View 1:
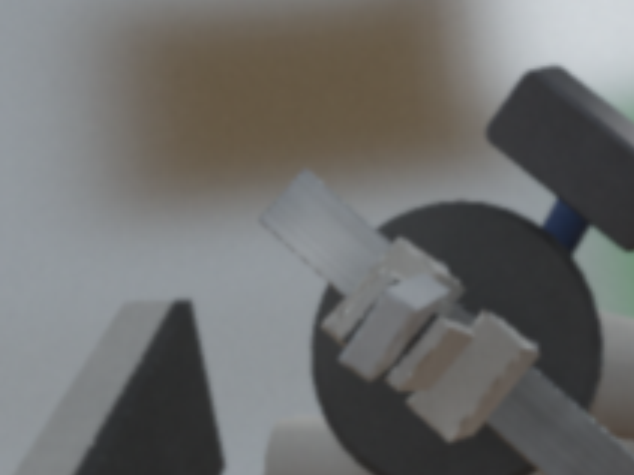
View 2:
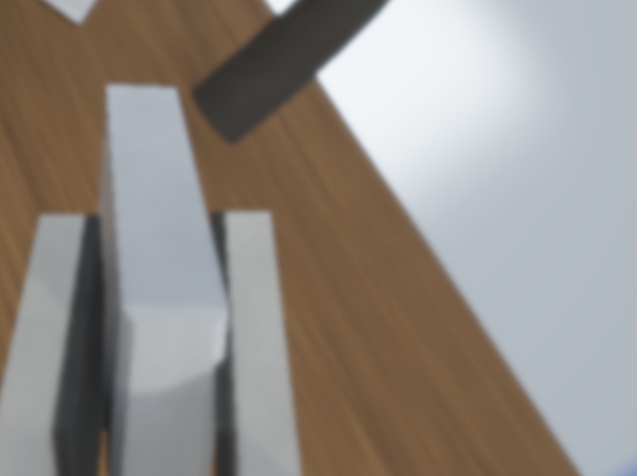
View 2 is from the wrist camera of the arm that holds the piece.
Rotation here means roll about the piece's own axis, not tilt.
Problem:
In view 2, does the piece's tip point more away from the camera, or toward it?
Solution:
away
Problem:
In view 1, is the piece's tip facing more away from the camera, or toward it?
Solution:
toward
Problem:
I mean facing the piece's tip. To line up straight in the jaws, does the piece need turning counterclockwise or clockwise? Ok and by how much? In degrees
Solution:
6 deg clockwise
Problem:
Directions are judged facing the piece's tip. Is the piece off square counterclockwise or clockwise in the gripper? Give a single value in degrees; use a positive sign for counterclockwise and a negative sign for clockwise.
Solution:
6
